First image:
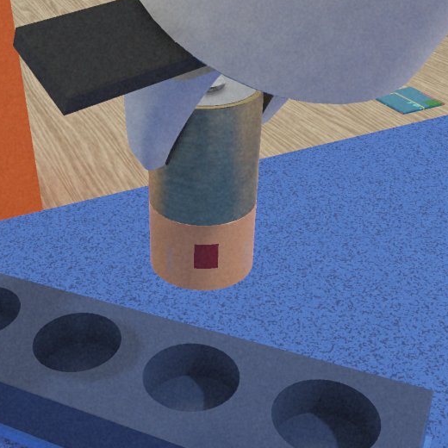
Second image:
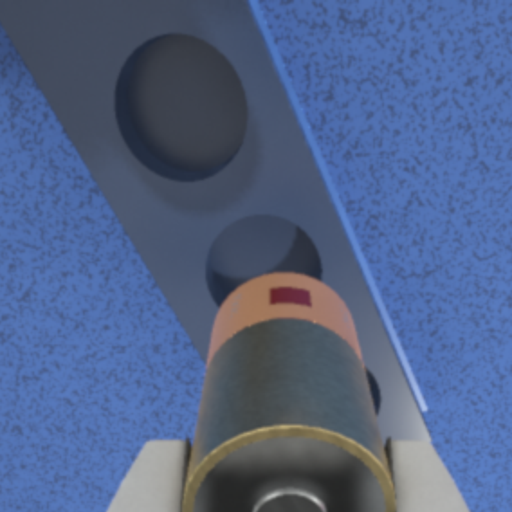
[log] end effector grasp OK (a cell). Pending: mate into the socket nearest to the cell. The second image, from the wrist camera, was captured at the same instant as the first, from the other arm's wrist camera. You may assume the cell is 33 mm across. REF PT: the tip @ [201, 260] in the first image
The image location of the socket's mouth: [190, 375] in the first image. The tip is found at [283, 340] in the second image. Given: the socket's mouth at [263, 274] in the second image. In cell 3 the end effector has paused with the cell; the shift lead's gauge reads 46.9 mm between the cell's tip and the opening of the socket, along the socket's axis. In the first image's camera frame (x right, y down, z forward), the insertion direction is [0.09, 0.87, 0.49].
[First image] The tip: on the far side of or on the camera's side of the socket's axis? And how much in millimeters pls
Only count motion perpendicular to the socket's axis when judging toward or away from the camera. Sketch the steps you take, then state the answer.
The first image: tip at [201, 260], socket at [190, 375]
The second image: tip at [283, 340], socket at [263, 274]
Let g be the gap along the axis, d the offset away from the first image's camera, and s the offset to the right in the first image
s ≈ 5.0 mm
In the first image it looks 36.5 mm out along the axis: 0.73 g + 0.69 d - 0.01 s = 36.5
In the second image it looks 14.3 mm out along the axis: 0.31 g - 0.8 d + 0.52 s = 14.3
Solving: g = 46.8 mm, d = 3.5 mm
=> Far side, 3.5 mm
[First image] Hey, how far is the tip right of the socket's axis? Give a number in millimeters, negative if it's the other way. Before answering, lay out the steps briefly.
Tip at [201, 260], socket at [190, 375]
Gap along the axis ≈ 46.9 mm
Pushed straight in, it lands at [204, 368]
Its miss has a component of 14.2 px right
Scale that way ≈ 2.83 px/mm
Offset = 14.2 / 2.83 = 5.0 mm
=> 5.0
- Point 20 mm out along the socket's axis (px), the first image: [188, 331]
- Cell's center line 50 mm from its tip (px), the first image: [203, 119]
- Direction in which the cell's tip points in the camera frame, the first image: [0.04, 0.86, 0.51]
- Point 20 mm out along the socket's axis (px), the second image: [261, 298]
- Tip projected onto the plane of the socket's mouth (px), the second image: [284, 276]
